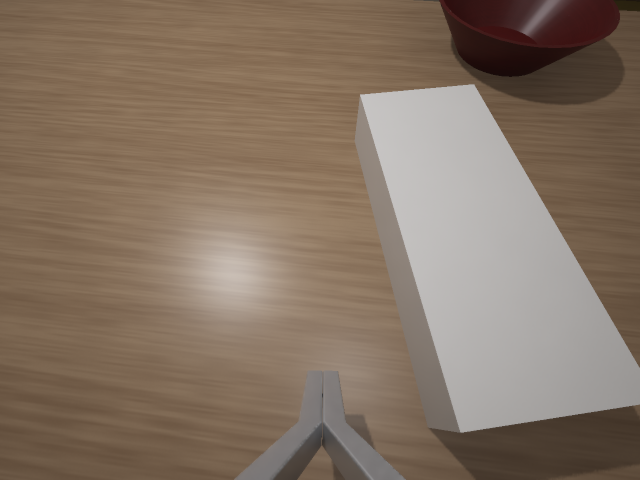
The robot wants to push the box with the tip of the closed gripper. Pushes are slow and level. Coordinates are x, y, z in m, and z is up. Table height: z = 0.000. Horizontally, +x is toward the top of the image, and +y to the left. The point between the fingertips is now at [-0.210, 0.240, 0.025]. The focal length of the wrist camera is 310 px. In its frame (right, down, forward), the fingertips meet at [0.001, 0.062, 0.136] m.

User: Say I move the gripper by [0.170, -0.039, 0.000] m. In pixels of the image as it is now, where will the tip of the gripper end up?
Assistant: [376, 115]

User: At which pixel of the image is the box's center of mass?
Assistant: [454, 226]

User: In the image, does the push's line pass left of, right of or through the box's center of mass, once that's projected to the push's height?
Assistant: Left of it

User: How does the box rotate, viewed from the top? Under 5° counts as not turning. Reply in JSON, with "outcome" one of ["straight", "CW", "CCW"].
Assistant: {"outcome": "CW"}
